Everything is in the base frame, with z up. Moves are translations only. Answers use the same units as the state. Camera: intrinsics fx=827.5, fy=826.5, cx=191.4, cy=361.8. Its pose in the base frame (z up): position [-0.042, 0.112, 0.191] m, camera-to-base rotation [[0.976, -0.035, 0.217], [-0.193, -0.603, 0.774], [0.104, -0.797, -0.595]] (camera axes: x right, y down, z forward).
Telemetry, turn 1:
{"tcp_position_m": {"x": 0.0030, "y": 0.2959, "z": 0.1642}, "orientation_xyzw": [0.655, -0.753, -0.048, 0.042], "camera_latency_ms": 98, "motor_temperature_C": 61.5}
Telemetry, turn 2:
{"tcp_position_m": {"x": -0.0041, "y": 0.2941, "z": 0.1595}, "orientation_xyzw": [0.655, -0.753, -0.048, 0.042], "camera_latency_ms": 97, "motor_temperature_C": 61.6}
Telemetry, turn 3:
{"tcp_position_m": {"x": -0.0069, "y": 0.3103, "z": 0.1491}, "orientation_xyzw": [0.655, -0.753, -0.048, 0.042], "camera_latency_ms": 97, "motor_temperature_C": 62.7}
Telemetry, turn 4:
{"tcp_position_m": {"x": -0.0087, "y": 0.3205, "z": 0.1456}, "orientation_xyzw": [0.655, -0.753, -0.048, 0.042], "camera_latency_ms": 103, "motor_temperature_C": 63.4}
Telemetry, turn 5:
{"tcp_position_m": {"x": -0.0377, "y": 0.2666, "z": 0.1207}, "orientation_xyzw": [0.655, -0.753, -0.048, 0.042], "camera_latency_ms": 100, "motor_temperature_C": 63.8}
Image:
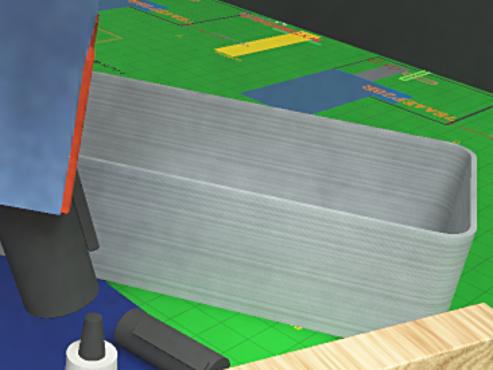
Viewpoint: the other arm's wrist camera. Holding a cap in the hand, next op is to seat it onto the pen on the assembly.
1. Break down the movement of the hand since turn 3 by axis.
{"x": -0.0308, "y": -0.0437, "z": -0.0284}
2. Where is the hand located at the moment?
{"x": -0.0377, "y": 0.2666, "z": 0.1207}
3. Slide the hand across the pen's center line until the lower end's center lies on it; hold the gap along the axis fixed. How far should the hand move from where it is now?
{"x": 0.0069, "y": -0.0008, "z": 0.0000}
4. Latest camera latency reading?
100 ms
